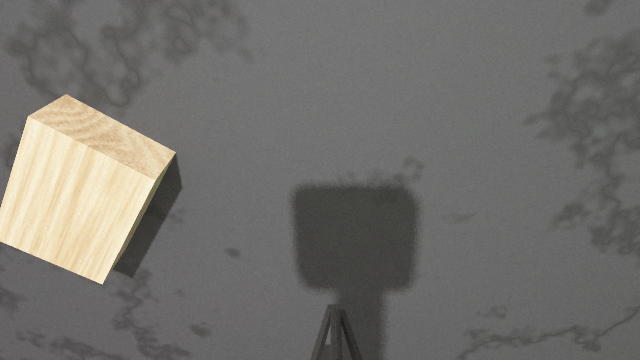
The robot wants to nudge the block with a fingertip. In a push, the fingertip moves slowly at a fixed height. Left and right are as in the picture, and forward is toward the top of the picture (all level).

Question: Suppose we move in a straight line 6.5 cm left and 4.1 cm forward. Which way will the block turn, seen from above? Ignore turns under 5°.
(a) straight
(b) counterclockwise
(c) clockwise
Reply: a
